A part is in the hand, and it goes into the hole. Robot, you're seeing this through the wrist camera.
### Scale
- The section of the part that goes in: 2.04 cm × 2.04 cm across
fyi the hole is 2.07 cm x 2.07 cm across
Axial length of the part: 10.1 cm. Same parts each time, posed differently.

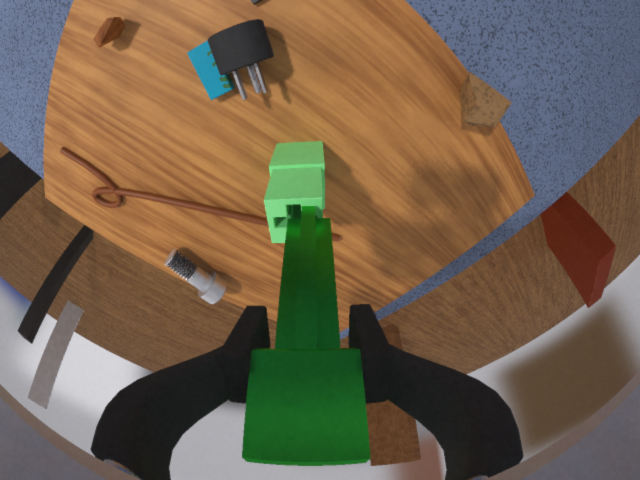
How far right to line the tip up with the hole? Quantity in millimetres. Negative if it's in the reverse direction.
-6.8
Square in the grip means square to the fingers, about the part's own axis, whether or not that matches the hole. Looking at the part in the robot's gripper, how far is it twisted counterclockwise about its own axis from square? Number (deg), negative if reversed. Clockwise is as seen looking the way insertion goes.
0
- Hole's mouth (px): (295, 222)
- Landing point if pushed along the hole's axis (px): (309, 221)

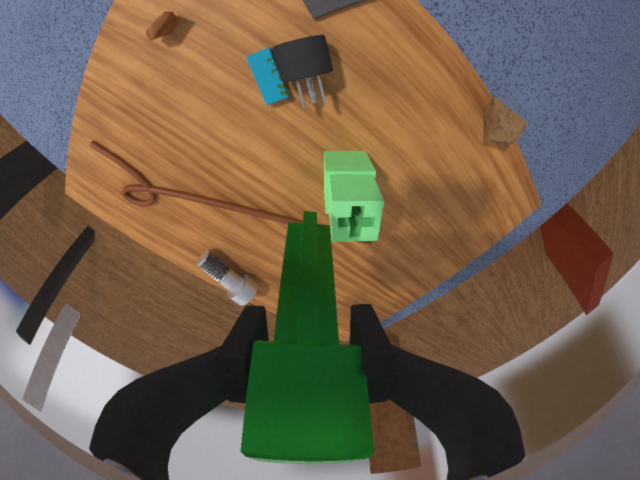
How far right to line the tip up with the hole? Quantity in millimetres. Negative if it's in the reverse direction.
25.2
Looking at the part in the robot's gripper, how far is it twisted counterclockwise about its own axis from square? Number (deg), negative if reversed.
-6
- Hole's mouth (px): (356, 222)
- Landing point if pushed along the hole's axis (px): (309, 215)

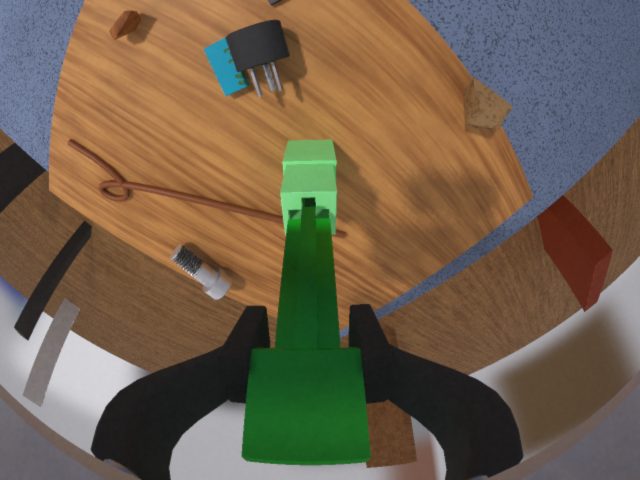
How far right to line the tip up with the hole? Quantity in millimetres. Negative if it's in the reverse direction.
0.0
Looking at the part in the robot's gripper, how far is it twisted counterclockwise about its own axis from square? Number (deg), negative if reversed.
0
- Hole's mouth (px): (309, 215)
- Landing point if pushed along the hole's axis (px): (309, 215)
